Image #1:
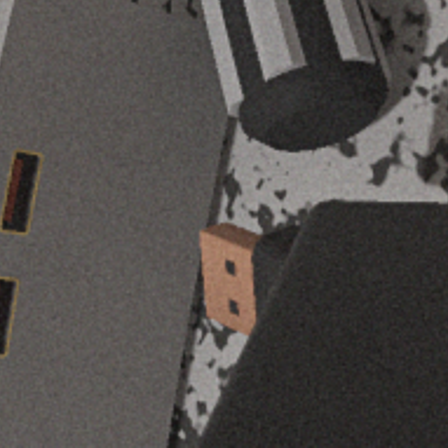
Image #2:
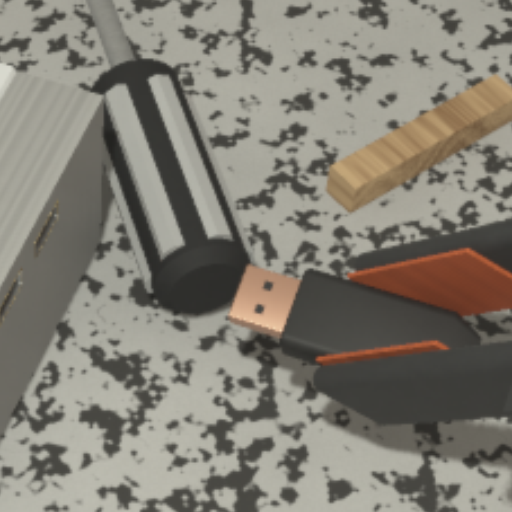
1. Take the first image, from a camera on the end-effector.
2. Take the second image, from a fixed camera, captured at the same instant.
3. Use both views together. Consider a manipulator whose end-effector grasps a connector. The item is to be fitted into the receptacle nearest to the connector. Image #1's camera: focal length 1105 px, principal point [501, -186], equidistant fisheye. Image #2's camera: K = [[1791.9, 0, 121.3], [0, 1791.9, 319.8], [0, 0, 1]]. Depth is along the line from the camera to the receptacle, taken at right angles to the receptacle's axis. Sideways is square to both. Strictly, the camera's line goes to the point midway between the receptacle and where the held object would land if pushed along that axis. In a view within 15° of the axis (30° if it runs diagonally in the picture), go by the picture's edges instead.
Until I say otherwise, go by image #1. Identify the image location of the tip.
[216, 269]
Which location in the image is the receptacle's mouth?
[20, 192]
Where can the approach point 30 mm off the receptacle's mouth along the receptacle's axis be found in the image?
[142, 243]
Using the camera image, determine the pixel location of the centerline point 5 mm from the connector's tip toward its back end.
[242, 280]
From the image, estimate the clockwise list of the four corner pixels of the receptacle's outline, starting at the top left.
[16, 151], [41, 156], [26, 232], [0, 229]
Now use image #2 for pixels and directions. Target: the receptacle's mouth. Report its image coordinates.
[46, 228]
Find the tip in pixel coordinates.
[238, 293]
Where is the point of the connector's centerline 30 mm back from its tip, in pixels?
[378, 336]
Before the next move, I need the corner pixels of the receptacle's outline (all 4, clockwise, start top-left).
[57, 201], [57, 216], [36, 256], [35, 242]
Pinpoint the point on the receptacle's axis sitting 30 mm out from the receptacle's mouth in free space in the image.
[181, 269]
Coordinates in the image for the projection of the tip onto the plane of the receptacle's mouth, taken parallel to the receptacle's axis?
[46, 235]
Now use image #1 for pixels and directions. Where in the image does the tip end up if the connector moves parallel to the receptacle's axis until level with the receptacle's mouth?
[30, 194]
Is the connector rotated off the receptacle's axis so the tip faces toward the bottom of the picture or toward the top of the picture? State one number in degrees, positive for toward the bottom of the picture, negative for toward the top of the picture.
-2
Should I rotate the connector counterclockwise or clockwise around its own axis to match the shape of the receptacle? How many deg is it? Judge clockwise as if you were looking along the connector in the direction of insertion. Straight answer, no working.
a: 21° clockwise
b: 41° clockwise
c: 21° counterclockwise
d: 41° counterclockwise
a
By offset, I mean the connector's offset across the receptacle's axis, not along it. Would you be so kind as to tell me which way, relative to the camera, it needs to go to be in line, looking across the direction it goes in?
Toward the camera
